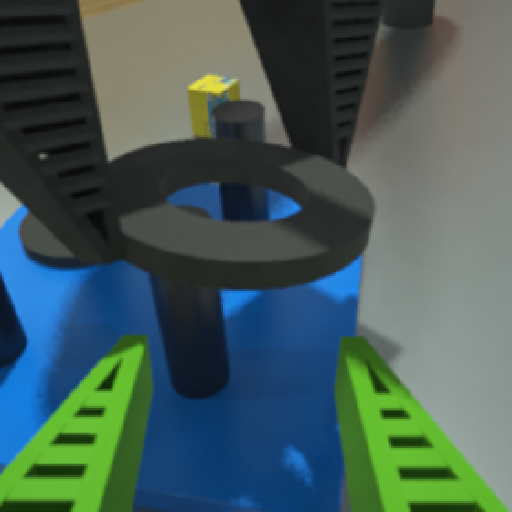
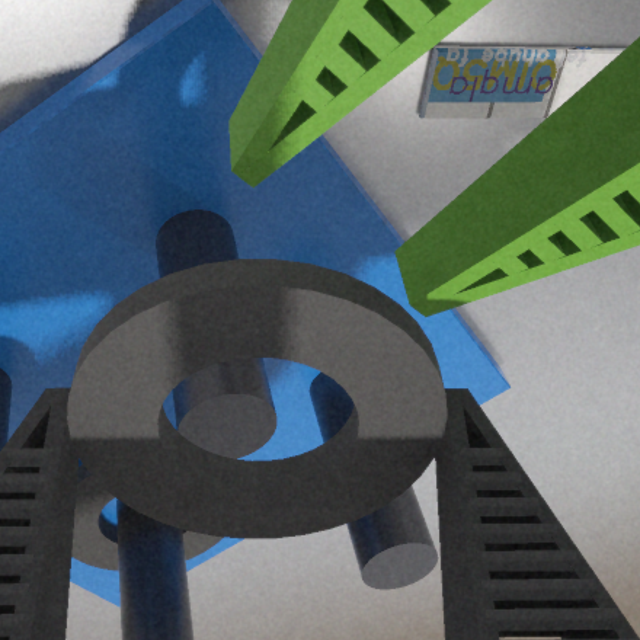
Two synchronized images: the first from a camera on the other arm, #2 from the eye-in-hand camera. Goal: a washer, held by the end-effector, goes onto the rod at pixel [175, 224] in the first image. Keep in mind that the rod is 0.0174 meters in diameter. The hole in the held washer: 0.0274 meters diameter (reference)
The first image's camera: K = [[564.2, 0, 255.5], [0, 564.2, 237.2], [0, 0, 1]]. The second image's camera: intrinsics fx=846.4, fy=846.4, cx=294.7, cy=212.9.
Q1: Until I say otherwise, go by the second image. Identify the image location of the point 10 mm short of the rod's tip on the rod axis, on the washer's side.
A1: (236, 476)

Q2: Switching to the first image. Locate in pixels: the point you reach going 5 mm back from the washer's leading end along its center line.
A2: (234, 188)

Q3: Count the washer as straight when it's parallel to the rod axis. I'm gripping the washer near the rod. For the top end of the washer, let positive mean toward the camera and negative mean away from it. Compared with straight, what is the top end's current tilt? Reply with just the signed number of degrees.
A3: -5.5

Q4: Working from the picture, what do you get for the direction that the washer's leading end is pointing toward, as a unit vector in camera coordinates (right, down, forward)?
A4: [-0.08, 0.87, 0.49]

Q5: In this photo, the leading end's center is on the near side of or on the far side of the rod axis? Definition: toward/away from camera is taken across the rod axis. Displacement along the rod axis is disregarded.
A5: Near side

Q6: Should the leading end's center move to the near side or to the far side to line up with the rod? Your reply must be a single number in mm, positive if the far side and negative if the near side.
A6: 21.6

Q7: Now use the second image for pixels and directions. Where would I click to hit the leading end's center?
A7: (259, 398)

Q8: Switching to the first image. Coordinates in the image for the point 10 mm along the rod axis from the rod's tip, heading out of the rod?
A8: (169, 188)

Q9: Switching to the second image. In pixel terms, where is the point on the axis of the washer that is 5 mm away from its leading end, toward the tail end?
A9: (258, 426)

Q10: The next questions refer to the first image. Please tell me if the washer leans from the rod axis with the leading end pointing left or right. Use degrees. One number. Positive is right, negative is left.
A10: -8.3

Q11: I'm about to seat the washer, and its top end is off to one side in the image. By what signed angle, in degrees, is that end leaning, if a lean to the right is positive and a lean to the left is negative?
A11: 8.3°

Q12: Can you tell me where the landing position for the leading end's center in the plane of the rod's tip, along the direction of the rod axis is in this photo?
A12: (238, 276)

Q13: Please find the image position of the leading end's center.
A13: (233, 212)

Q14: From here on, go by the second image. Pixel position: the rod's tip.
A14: (227, 428)

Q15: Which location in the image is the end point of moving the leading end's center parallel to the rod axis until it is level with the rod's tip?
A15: (242, 322)

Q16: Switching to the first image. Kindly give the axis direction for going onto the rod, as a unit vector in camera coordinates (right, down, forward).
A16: [0.05, 0.81, 0.59]
